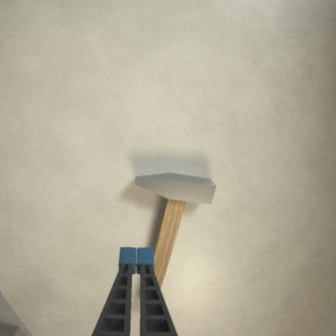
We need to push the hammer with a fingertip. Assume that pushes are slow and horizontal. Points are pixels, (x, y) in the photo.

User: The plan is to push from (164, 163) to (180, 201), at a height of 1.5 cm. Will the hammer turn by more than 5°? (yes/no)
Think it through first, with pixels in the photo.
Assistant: In the photo, it goes mostly down.
The center of mass is at (178, 197).
The push's line passes through the center of mass.
Pushing down, through the center of mass, slides it with almost no turn.
Answer: no
